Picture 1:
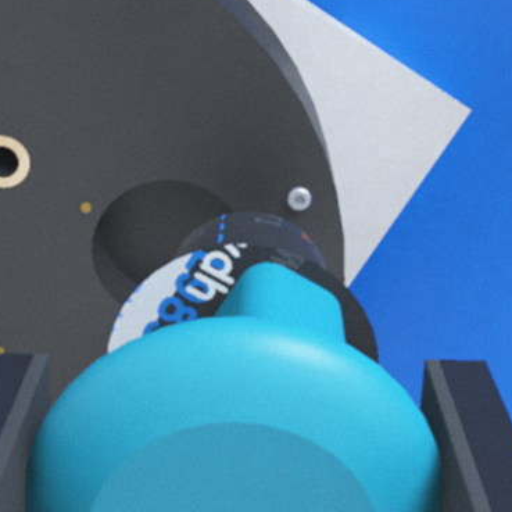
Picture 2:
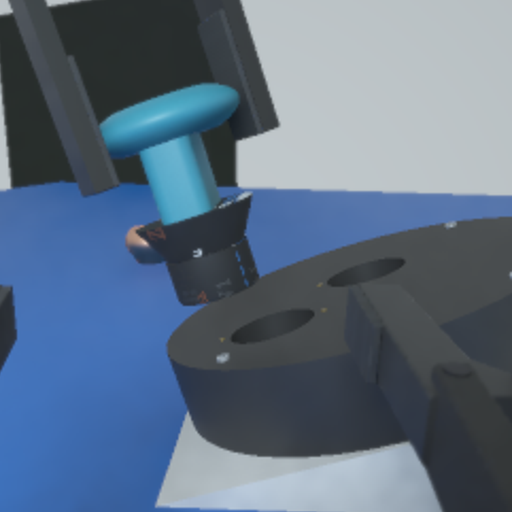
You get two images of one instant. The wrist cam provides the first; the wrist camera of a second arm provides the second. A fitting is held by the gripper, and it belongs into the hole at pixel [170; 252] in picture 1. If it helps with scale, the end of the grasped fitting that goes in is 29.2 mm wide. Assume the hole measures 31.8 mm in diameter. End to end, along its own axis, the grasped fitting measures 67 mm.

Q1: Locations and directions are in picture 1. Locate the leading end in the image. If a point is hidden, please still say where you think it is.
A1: [248, 281]

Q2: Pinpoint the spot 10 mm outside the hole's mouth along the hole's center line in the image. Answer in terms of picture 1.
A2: [165, 274]

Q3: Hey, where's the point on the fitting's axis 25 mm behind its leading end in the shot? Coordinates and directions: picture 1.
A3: [244, 355]

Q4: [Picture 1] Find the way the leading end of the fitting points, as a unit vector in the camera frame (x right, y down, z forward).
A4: [-0.03, -0.29, 0.96]

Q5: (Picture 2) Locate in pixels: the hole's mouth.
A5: [272, 325]

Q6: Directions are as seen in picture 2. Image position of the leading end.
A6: [219, 291]

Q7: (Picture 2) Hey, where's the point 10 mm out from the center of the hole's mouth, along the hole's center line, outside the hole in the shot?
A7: [263, 300]

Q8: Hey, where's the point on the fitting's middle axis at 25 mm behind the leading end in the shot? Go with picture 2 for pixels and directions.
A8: [197, 222]

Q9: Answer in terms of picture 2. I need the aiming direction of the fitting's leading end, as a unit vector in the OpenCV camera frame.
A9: [0.32, 0.93, 0.18]

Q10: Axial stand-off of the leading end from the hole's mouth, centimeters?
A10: 2.0 cm

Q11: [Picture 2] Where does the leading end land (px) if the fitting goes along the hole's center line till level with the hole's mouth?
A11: [237, 344]

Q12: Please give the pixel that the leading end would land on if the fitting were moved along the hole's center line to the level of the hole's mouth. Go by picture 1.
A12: [249, 236]

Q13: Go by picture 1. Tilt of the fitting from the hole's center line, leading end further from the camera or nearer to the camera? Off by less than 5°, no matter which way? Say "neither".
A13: neither

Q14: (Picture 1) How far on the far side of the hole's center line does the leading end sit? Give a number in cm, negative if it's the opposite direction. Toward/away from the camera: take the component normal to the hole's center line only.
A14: -0.5

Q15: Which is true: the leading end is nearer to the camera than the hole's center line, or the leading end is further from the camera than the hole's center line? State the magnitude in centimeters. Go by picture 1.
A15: 0.5 cm nearer

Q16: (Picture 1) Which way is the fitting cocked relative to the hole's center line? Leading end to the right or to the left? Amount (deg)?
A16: 1° right

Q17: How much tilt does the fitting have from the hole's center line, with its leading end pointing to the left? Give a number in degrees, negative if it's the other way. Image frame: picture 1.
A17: -1
